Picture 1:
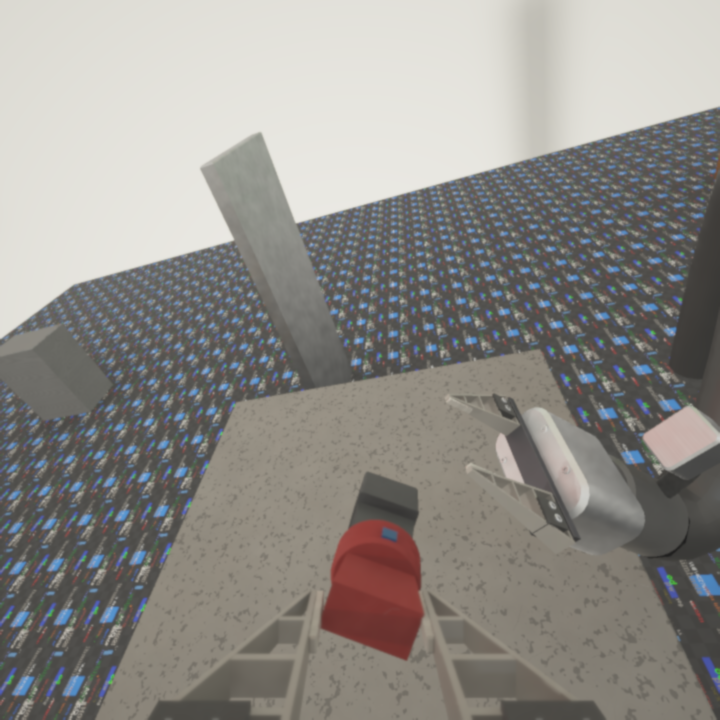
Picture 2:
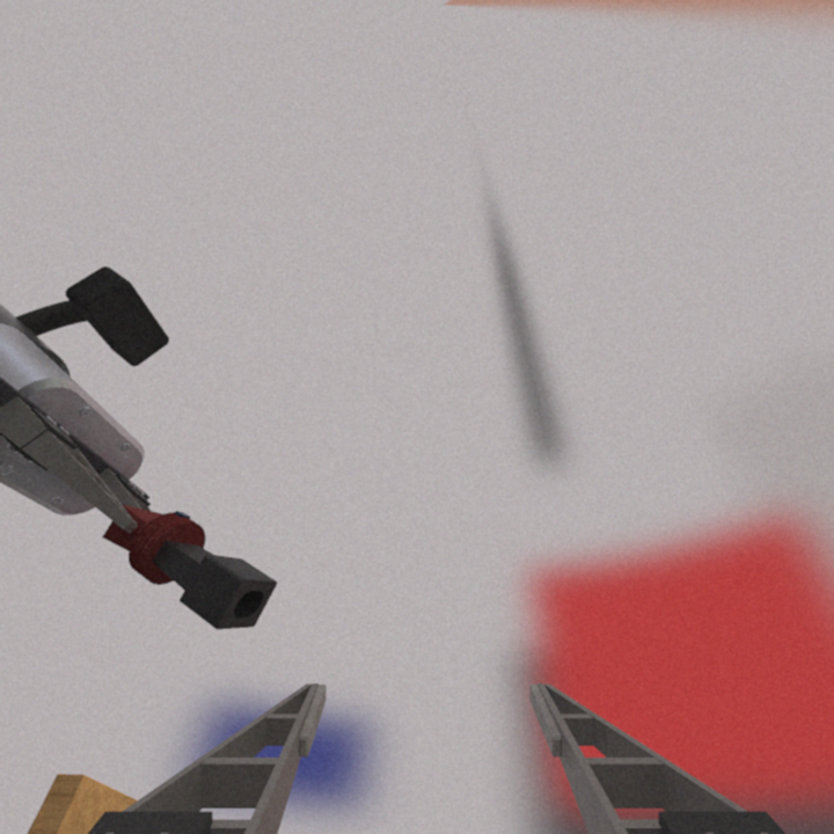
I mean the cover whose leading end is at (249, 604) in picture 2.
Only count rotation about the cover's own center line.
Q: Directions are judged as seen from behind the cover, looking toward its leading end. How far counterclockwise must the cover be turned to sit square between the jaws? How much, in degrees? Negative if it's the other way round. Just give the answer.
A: 17
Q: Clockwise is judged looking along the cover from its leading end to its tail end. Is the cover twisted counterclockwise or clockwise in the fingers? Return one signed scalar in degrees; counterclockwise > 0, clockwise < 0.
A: 17
